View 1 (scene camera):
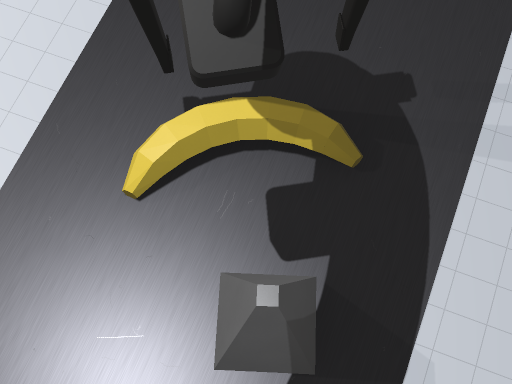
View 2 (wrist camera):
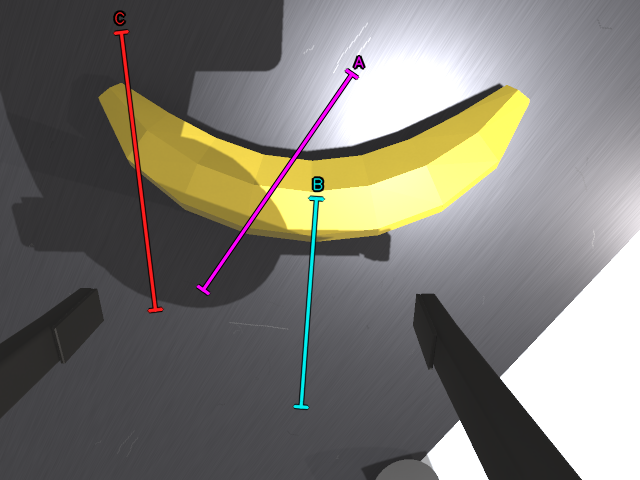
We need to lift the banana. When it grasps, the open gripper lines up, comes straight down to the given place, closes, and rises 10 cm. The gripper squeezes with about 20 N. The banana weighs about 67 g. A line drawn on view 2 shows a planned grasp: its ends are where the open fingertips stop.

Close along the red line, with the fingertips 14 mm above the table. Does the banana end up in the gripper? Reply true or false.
false
